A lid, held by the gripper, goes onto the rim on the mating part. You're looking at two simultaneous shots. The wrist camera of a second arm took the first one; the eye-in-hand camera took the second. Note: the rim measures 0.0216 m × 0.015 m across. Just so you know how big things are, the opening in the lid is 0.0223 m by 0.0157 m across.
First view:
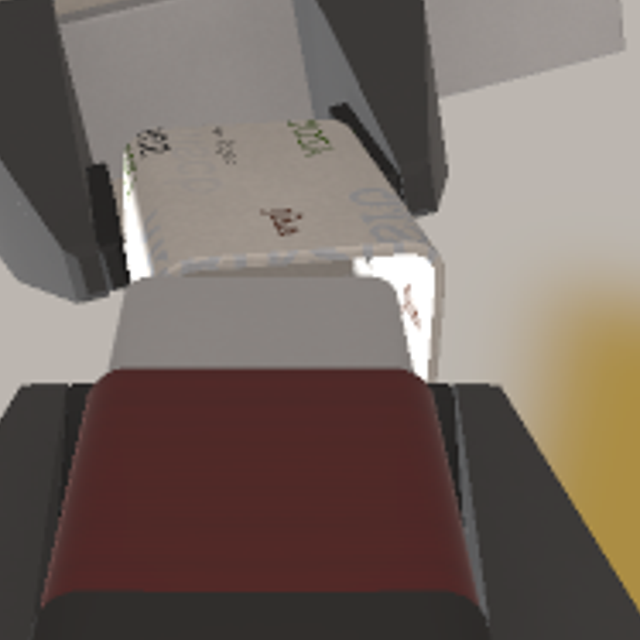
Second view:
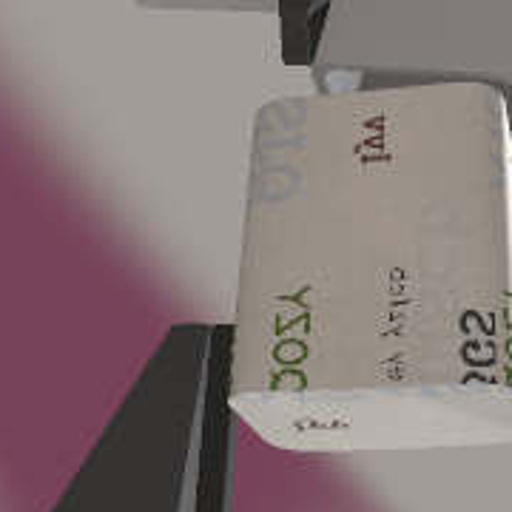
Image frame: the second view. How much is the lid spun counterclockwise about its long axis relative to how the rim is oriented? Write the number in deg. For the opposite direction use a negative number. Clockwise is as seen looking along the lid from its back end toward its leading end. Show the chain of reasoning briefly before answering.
Across its leading end, its midline runs from [271, 149] to [509, 128]
Matched to the rim, that would run from [271, 148] to [509, 128]
So it's rolled about 1° counterclockwise
Answer: 1

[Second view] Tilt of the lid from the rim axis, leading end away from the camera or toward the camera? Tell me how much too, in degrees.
away, 4°

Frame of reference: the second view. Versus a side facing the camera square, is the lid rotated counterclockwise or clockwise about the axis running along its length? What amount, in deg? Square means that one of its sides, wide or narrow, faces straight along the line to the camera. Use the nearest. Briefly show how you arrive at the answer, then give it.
Across its leading end, its midline runs from [271, 149] to [509, 128]
Square to the camera, that would run from [267, 136] to [509, 141]
So it's rolled about 11° counterclockwise
Answer: counterclockwise, 11°

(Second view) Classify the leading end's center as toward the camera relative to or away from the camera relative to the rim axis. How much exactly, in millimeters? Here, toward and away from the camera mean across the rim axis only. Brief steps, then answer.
The second view: leading end at [388, 139], rim at [425, 112]
The first view: leading end at [301, 347], rim at [260, 359]
Let g be the gap along the axis, d the offset away from the second view's camera, and s the offset to the right in the second view
s ≈ -3.1 mm
In the second view it looks 3.4 mm out along the axis: 0.85 g + 0.52 d + 0.01 s = 3.4
In the first view it looks 1.0 mm out along the axis: 0.51 g - 0.83 d - 0.24 s = 1.0
Solving: g = 3.1 mm, d = 1.6 mm
Answer: away, 1.6 mm

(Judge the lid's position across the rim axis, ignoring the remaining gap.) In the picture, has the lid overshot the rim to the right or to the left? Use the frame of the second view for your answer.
It has overshot to the left.

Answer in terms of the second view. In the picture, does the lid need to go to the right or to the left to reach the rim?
It needs to go to the right.

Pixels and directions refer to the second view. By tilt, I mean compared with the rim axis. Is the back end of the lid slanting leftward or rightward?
It slants rightward.

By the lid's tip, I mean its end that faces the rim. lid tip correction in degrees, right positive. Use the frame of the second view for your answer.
10

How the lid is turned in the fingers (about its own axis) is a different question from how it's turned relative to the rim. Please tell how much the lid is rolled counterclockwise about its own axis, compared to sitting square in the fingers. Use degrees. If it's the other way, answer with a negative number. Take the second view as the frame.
11
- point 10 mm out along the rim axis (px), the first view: [260, 301]
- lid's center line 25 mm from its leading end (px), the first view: [248, 221]
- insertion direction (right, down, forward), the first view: [0.00, 0.30, -0.96]
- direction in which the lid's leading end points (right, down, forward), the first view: [0.18, 0.30, -0.94]
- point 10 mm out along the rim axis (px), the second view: [407, 199]
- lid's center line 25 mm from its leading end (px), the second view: [383, 376]
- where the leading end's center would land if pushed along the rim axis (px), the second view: [394, 113]
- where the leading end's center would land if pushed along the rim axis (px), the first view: [302, 366]

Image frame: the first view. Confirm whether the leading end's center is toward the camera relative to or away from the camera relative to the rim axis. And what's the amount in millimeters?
away, 0.8 mm

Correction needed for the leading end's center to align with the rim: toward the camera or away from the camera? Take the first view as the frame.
toward
